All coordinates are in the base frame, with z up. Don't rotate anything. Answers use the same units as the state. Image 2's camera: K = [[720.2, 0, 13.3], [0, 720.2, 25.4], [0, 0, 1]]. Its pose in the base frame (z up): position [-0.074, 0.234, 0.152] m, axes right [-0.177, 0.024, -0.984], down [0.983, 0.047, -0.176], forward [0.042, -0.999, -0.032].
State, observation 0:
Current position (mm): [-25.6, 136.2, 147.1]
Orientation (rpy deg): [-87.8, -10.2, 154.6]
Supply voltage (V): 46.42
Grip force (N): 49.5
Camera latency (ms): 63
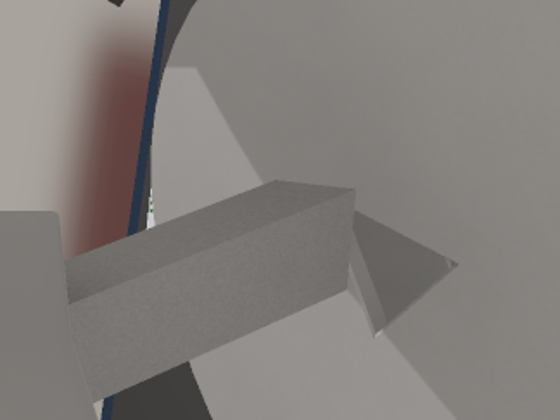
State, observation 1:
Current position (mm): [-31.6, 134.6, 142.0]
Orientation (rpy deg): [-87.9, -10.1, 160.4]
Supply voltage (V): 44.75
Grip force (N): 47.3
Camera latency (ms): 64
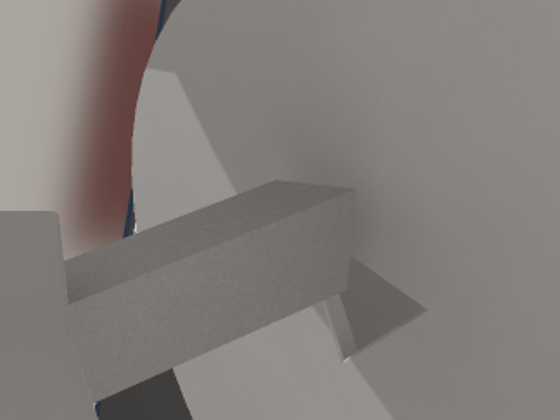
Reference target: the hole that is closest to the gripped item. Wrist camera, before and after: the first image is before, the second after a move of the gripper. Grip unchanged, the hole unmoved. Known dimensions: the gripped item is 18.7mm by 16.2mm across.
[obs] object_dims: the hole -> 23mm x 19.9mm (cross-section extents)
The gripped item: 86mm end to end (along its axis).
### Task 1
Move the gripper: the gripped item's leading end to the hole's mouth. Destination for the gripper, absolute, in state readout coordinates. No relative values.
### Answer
[-19.6, 132.4, 135.4]
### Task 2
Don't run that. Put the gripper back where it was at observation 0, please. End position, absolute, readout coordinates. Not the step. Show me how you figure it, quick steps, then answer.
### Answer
Now at [-31.6, 134.6, 142.0]
Move by [6.0, 1.6, 5.1]
x: -31.6 + 6.0 = -25.6
y: 134.6 + 1.6 = 136.2
z: 142.0 + 5.1 = 147.1
So: [-25.6, 136.2, 147.1]
